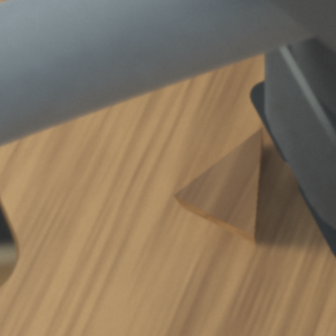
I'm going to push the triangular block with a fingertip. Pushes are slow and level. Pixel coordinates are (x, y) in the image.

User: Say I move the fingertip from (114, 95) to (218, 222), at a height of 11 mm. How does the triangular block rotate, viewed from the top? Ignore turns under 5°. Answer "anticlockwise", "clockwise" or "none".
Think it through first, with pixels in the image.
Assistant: In the image, it goes mostly down.
The center of mass is at (232, 192).
The push's line passes left of the center of mass.
Pushing down, left of the center of mass, turns it counterclockwise.
Answer: anticlockwise
